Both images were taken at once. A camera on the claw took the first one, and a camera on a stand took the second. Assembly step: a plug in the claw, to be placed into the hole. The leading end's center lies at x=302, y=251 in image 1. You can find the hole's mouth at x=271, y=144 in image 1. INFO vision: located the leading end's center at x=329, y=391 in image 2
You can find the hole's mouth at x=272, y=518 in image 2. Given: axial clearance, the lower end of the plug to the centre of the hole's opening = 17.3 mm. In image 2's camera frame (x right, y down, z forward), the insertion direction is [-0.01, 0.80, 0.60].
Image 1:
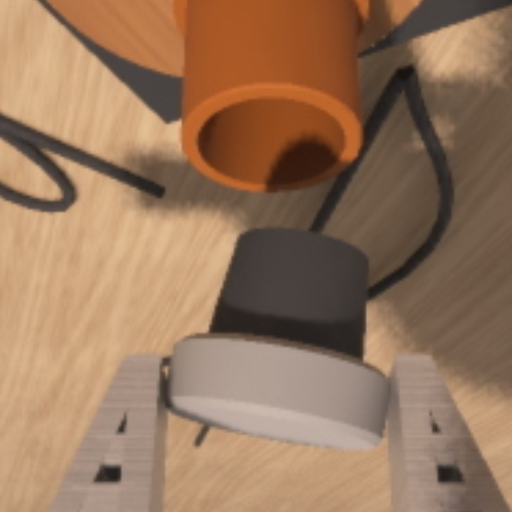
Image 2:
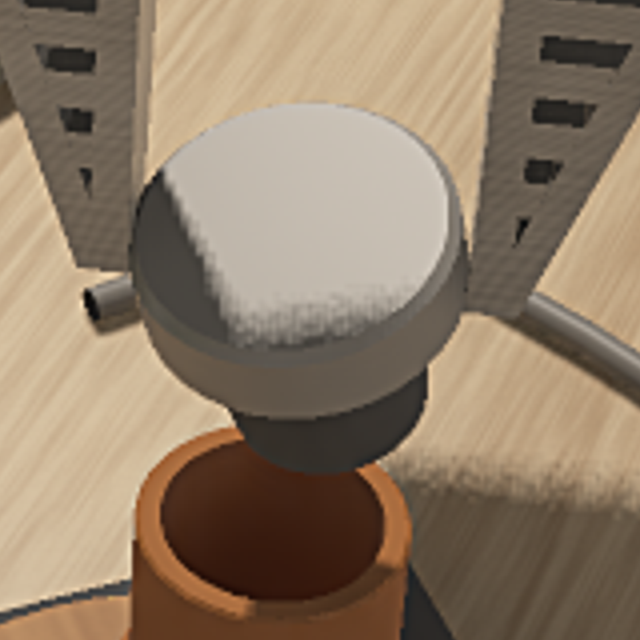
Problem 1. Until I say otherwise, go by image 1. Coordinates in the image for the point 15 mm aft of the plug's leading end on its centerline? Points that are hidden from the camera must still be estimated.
x=283, y=359

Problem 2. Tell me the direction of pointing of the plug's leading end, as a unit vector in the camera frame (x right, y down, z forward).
[0.18, -0.96, 0.23]

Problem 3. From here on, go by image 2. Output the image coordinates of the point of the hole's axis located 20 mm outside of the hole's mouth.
x=285, y=362

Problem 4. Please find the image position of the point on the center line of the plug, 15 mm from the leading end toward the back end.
x=306, y=290

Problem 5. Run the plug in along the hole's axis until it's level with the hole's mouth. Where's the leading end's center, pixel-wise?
x=316, y=525

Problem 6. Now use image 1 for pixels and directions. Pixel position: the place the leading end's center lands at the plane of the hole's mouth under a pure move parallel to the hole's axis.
x=300, y=145

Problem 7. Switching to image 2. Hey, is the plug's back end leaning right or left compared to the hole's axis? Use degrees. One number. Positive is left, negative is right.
11

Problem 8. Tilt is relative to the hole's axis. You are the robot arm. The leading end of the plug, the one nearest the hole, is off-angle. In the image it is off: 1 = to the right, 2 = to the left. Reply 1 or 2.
1

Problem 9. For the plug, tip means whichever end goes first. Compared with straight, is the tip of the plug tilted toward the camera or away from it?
The tip is tilted 11° away from the camera.

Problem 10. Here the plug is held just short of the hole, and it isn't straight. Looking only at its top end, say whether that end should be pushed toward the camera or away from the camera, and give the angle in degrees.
Away from the camera, 11°

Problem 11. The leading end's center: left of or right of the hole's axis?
right

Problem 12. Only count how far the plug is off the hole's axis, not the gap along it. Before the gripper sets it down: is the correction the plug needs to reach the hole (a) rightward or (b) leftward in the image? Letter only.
b
